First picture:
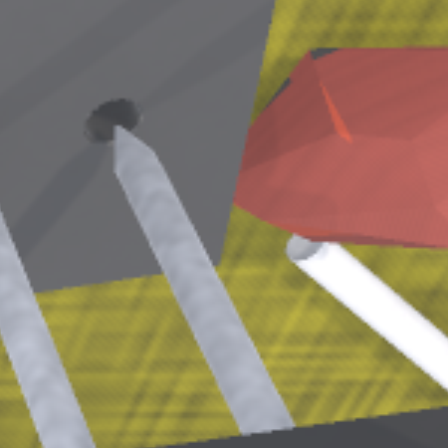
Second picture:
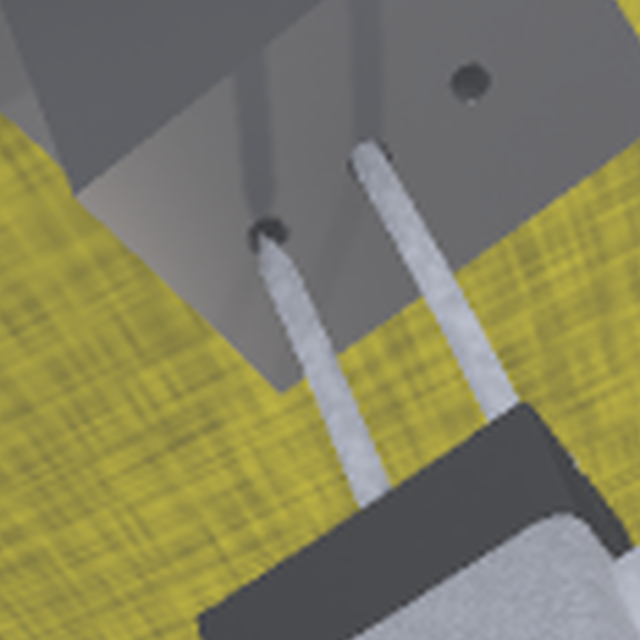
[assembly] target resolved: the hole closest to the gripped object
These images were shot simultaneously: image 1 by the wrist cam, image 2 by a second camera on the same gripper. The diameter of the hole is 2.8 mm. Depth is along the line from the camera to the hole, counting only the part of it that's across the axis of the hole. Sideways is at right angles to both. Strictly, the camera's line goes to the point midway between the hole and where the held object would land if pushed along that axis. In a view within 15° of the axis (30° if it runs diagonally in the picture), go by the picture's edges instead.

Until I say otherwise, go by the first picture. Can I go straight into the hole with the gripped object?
Yes. It's lined up and straight, so guide it straight in.
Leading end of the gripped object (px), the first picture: (117, 127)
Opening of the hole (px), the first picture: (113, 122)
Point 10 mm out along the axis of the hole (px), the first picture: (172, 241)
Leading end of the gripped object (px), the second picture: (263, 236)
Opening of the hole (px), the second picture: (267, 236)
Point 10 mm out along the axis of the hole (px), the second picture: (314, 339)
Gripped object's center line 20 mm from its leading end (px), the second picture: (359, 459)
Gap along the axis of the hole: 0 mm
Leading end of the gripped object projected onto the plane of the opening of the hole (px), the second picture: (262, 235)
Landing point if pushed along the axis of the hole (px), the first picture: (116, 125)
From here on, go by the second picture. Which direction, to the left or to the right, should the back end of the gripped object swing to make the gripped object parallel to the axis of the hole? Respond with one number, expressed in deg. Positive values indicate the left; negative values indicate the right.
-0.3
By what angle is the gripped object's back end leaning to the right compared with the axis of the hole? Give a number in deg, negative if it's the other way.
-0.3
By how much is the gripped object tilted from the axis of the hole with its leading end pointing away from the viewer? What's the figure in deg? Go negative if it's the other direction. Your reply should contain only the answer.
0.3
